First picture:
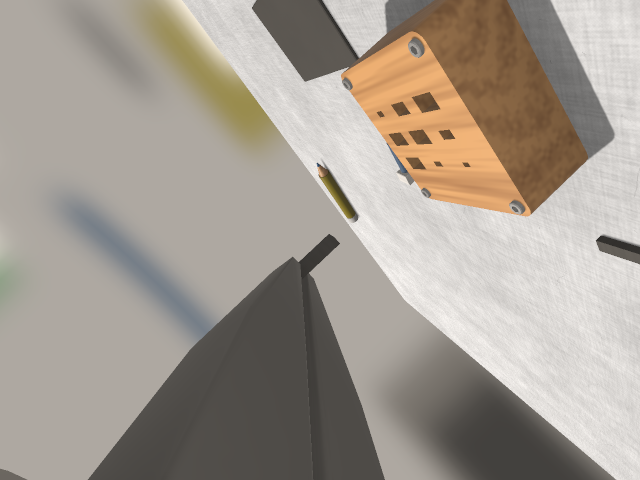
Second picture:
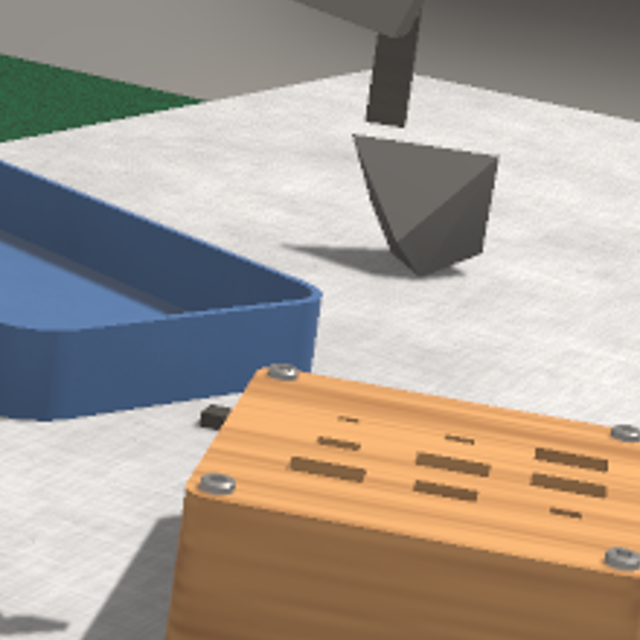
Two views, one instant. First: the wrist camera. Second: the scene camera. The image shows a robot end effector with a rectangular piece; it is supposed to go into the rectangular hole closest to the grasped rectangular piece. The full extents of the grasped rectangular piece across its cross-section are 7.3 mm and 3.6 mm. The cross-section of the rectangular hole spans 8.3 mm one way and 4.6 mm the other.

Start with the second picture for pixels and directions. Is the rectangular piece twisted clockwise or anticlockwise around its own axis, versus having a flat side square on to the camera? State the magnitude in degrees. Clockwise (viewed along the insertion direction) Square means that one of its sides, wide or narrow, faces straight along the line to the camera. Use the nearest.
Can't tell exactly from this view: probably between 18 degrees clockwise and 17 degrees anticlockwise. I'd look again from closer, or from another side.
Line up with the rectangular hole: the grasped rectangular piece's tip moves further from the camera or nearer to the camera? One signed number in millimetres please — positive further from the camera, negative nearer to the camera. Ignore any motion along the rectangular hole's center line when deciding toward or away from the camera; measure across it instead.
0.1
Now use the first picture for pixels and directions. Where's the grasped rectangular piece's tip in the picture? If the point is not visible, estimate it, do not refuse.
(334, 238)
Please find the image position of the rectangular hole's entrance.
(446, 134)
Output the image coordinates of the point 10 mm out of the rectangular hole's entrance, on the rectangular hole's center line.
(428, 151)
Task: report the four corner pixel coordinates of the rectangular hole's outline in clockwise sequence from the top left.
(438, 130), (449, 129), (455, 138), (444, 139)
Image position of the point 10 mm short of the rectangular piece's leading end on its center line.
(315, 255)
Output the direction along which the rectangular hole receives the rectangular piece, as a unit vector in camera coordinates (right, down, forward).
[0.73, -0.68, 0.06]
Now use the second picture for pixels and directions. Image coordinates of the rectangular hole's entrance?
(338, 443)
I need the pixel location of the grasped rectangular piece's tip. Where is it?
(385, 123)
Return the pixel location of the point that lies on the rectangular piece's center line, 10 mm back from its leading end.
(393, 70)
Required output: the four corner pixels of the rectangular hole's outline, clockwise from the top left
(318, 436), (361, 443), (358, 451), (315, 443)
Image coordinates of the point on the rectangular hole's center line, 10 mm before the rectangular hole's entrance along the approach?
(345, 393)
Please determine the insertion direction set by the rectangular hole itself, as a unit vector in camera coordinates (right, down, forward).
[-0.14, 0.98, 0.17]
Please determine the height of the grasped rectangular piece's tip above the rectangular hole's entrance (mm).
62.0
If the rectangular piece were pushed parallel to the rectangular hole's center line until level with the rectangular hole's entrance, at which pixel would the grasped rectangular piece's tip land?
(337, 443)
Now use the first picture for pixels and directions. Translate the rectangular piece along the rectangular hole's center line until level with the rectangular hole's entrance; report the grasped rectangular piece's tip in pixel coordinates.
(446, 134)
